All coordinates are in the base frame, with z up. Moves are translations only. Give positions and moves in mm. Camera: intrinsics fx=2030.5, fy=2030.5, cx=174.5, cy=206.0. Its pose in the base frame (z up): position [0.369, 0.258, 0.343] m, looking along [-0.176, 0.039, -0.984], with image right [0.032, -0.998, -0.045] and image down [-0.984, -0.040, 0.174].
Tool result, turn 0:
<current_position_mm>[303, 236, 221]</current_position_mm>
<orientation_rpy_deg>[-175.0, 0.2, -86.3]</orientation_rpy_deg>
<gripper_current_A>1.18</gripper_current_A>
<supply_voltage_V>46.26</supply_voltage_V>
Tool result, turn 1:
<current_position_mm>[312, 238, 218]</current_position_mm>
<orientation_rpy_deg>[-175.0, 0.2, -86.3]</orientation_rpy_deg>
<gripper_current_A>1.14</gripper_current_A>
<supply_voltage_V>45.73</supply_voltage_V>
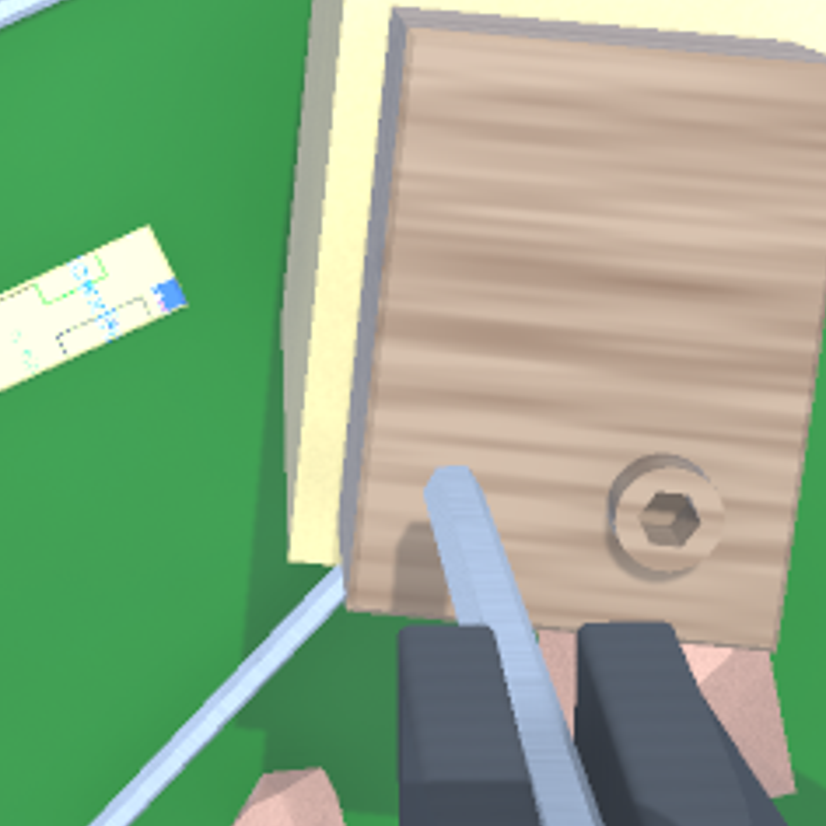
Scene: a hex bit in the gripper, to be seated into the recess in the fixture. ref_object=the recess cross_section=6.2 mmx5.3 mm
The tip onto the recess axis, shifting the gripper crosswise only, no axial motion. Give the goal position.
[306, 216, 218]
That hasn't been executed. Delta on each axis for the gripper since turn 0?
[9, 2, -3]
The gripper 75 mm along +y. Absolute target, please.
[312, 313, 218]
